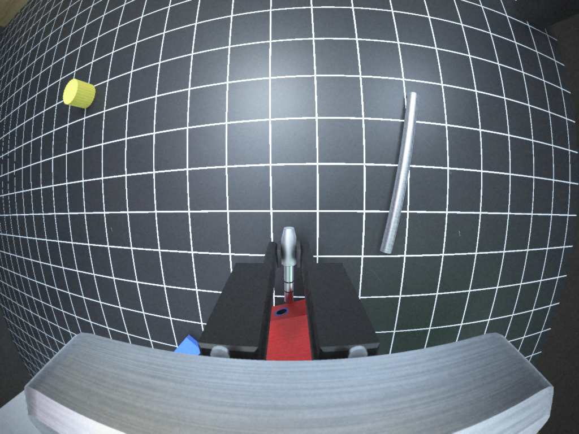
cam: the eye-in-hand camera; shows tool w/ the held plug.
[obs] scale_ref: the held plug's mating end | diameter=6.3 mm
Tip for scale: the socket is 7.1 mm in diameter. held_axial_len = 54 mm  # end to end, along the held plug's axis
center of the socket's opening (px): [281, 311]
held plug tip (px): [288, 301]
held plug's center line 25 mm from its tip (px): [288, 270]
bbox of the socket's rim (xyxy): [276, 309, 286, 314]
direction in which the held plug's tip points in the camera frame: [0.00, 0.97, 0.23]
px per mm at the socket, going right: 1.5
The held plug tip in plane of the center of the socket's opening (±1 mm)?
yes
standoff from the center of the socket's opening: 1 mm
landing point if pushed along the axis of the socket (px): [289, 302]
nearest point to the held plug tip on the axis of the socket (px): [281, 310]
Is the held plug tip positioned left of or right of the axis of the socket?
right
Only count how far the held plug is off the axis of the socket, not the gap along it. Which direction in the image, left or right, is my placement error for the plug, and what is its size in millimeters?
Right, 7 mm
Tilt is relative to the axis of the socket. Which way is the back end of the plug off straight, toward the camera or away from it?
Toward the camera, by 10°.
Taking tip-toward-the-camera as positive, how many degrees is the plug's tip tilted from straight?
-10 degrees
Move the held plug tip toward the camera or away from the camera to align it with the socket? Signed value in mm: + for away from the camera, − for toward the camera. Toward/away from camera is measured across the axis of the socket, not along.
-10
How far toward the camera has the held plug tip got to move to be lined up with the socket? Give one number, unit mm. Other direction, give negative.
10
